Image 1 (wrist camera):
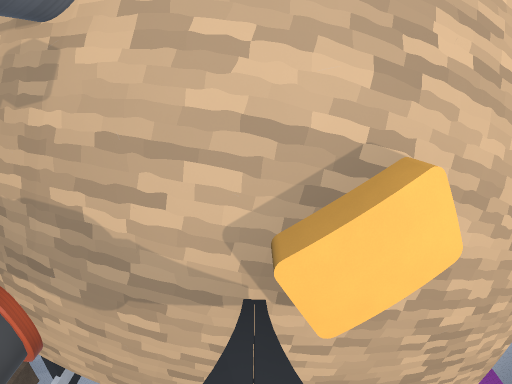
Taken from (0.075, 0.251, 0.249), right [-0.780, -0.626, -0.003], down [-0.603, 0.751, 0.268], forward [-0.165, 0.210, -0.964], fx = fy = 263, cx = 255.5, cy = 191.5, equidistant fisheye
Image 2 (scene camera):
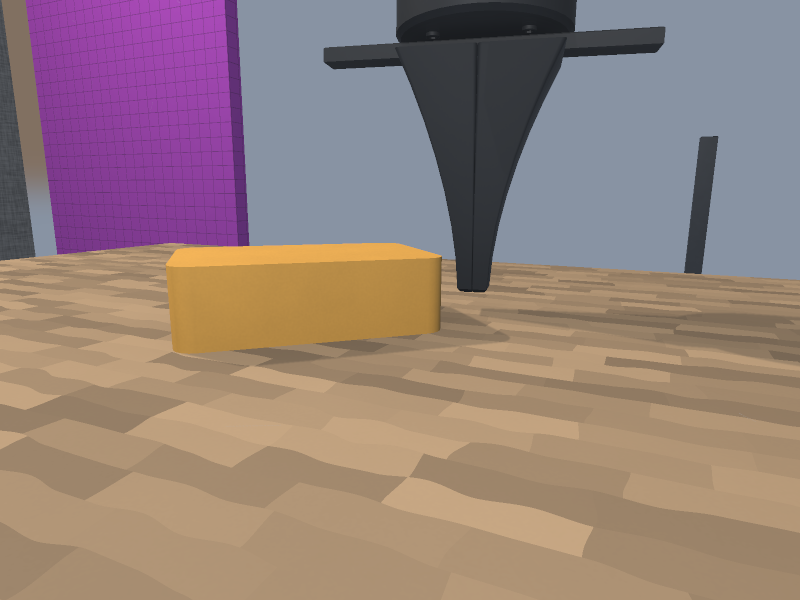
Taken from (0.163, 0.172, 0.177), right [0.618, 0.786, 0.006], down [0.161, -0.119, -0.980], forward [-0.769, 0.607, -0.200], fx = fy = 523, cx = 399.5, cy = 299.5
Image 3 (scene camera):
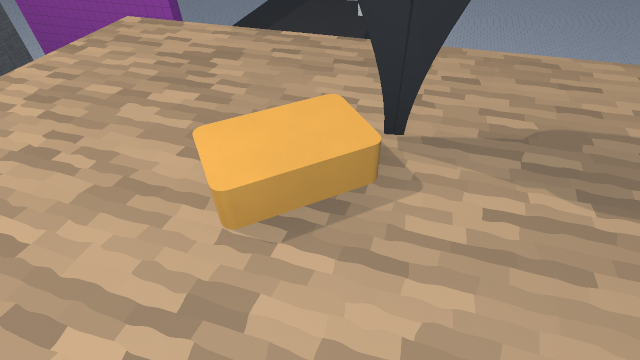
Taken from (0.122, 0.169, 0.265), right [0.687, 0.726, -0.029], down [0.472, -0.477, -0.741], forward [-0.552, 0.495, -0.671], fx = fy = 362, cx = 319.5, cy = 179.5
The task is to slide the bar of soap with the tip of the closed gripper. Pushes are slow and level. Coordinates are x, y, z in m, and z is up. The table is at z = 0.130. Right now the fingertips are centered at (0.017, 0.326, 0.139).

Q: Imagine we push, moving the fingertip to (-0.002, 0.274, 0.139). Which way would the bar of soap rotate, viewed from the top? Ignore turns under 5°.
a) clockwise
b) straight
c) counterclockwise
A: b

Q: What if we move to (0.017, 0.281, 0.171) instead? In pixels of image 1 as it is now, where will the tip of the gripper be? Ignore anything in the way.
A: (327, 292)

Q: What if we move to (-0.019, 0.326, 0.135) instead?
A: (301, 329)

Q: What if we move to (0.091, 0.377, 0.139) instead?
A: (102, 285)

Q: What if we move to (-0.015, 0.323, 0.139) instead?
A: (300, 328)

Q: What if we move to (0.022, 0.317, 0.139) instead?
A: (257, 292)
